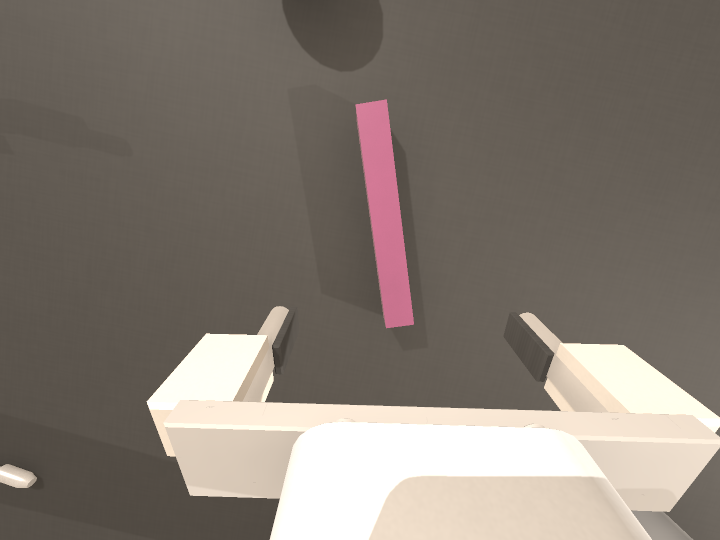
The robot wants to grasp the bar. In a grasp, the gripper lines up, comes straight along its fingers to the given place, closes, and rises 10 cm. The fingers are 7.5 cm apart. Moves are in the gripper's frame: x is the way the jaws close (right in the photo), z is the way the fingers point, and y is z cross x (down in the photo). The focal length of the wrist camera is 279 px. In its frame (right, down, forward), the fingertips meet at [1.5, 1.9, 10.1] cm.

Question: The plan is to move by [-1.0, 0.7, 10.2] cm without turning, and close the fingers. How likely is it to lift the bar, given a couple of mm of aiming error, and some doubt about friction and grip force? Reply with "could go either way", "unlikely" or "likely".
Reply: could go either way

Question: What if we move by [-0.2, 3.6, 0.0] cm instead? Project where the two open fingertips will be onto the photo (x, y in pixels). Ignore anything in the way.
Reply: [299, 392] and [481, 398]

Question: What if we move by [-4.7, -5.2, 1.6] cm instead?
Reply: [162, 160] and [379, 164]

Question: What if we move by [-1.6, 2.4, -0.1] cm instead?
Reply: [260, 371] and [451, 377]
